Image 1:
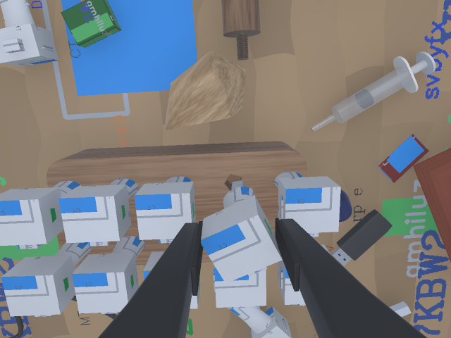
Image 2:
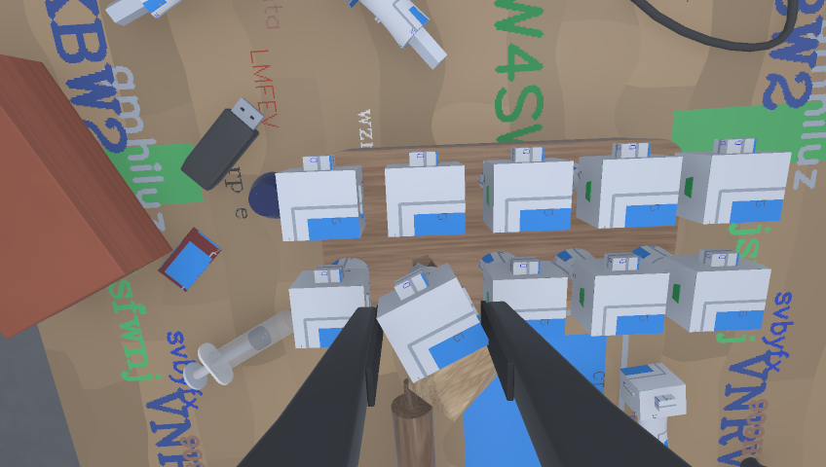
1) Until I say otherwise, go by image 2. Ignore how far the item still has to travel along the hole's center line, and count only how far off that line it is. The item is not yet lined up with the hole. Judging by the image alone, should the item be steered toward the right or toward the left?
Toward the right
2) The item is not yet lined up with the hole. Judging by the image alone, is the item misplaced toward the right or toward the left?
Toward the left
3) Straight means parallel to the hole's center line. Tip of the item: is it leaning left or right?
Left.
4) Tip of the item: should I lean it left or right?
Right.
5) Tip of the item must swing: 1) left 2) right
2
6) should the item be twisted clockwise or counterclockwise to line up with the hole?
clockwise
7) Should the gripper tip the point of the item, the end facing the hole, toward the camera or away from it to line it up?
Toward the camera
